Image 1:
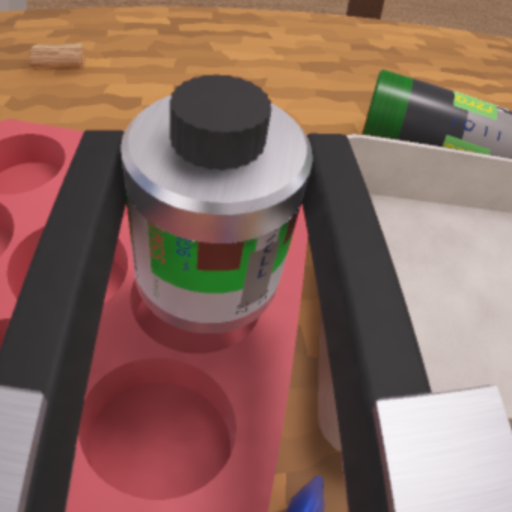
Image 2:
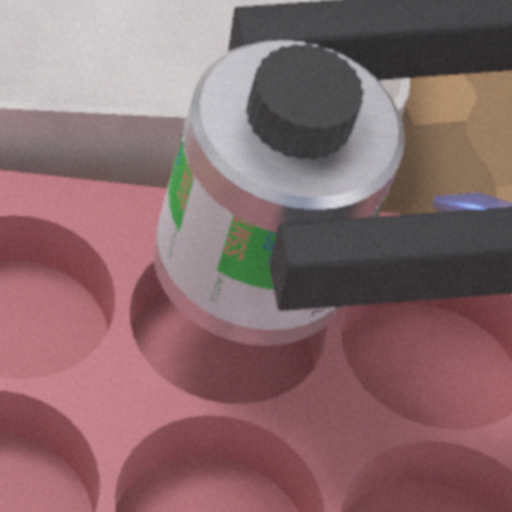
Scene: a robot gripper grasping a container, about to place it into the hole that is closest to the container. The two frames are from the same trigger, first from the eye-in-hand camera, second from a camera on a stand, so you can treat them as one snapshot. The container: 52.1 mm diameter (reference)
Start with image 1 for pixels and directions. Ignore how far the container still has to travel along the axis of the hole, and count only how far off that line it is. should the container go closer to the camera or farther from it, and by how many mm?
farther from the camera, 3.9 mm

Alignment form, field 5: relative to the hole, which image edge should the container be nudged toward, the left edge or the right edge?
Left edge

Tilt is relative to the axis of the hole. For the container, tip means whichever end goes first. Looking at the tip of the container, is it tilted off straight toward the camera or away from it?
Away

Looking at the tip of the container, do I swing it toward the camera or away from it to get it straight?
Toward
